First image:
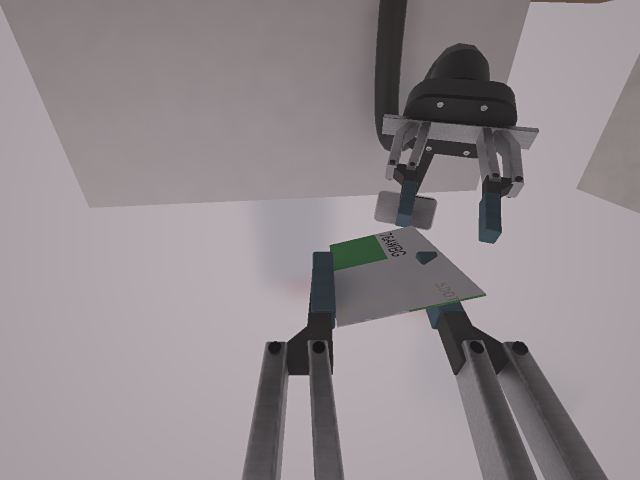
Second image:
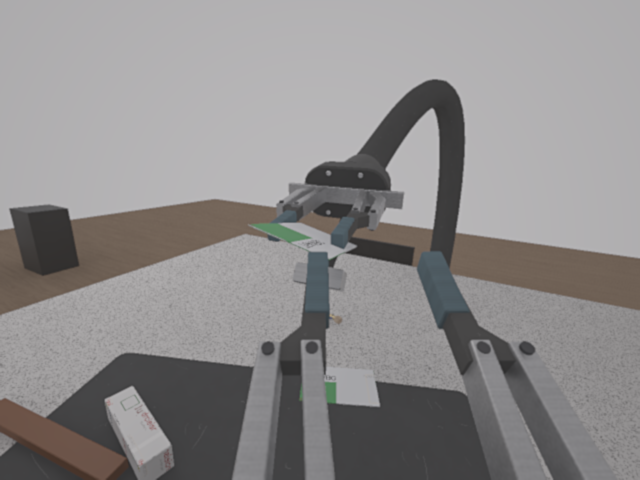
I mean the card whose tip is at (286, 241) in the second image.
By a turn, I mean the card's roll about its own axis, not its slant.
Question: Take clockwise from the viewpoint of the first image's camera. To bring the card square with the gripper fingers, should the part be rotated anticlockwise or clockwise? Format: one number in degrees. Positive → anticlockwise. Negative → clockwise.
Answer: -14
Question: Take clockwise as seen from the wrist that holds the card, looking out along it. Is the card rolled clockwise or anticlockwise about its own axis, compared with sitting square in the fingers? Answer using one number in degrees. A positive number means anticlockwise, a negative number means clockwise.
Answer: 14
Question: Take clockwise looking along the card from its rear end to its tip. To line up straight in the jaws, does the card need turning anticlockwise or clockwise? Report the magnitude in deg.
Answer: clockwise, 14°
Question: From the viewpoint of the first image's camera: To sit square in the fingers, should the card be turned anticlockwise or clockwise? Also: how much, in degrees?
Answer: clockwise, 14°
